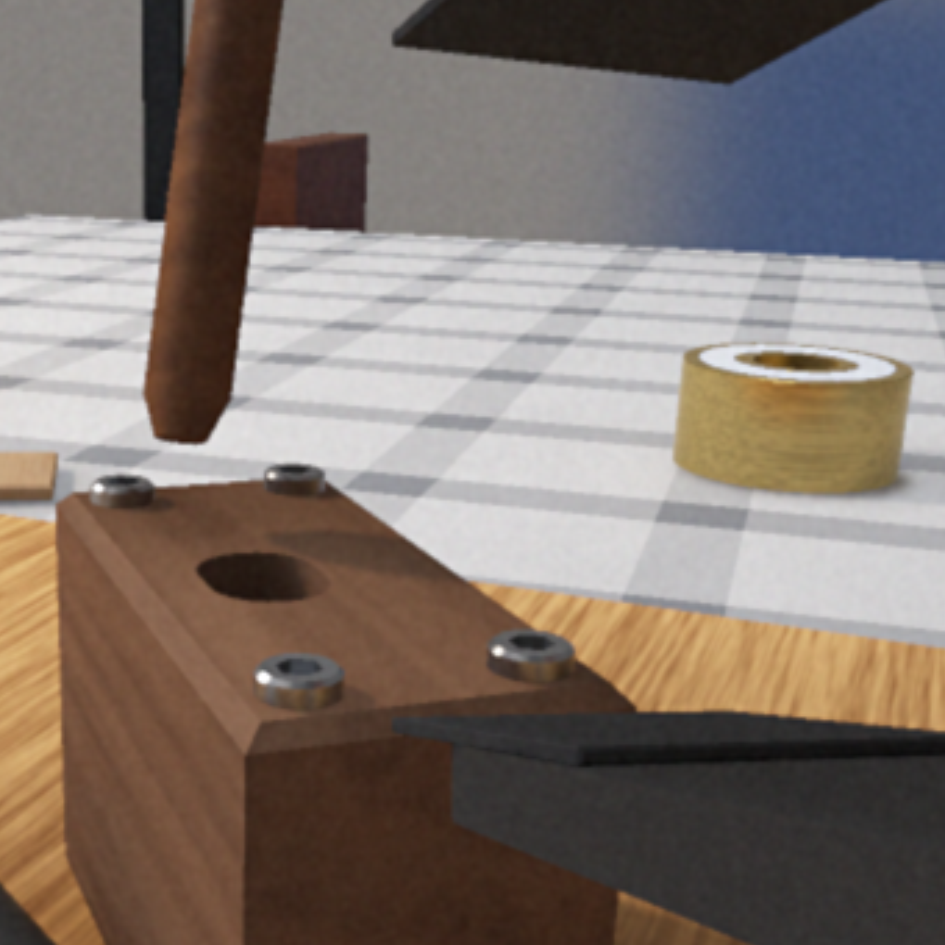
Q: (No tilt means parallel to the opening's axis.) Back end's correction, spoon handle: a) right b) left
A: b
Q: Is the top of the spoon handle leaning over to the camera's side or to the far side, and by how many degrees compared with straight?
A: To the far side, 20 degrees.
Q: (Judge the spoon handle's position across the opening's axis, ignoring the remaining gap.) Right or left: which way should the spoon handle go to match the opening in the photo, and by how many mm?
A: Right, 7 mm
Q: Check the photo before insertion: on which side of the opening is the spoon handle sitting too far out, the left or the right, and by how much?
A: The left, 7 mm
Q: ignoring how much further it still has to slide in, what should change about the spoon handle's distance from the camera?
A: make it closer
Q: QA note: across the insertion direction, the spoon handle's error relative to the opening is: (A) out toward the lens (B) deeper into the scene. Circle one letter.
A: B
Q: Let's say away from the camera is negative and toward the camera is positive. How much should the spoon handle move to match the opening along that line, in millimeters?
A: +15 mm
